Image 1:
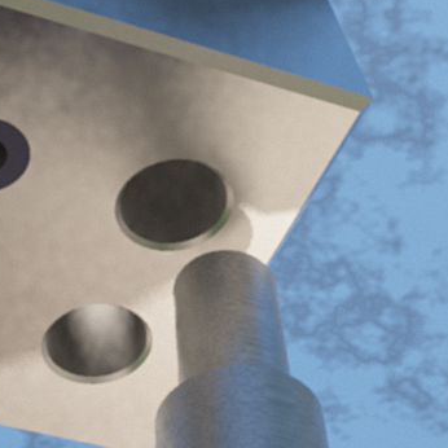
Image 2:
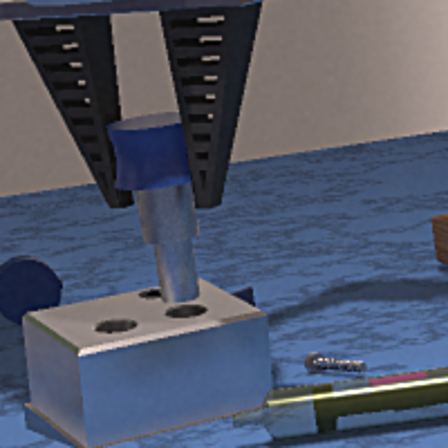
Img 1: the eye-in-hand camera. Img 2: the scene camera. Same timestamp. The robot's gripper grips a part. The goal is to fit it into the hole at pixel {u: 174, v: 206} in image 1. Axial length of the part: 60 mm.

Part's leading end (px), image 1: (224, 286)
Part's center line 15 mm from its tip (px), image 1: (234, 381)
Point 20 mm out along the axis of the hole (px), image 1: (199, 324)
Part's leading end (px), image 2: (181, 298)
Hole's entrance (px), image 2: (185, 311)
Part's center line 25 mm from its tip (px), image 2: (169, 225)
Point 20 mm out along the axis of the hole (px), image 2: (180, 254)
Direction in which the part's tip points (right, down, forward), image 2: [0.12, 0.97, 0.23]
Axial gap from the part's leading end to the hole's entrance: 7.2 mm
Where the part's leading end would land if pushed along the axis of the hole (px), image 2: (182, 319)
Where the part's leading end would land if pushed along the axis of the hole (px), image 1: (214, 245)

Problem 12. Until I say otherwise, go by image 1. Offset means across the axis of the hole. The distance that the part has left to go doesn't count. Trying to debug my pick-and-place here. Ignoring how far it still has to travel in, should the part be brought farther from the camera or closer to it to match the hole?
Closer
